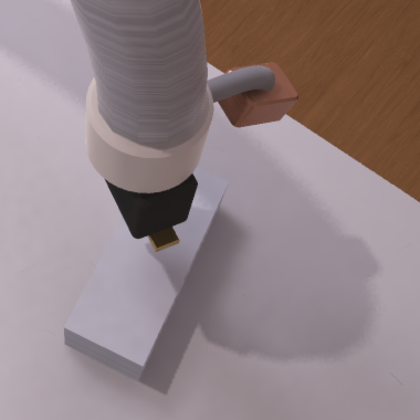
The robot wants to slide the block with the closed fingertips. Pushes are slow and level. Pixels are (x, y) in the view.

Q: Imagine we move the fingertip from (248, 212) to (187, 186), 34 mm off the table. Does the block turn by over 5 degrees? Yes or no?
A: Yes

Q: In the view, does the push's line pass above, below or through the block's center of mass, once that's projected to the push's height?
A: Above it

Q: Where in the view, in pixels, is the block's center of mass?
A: (148, 261)
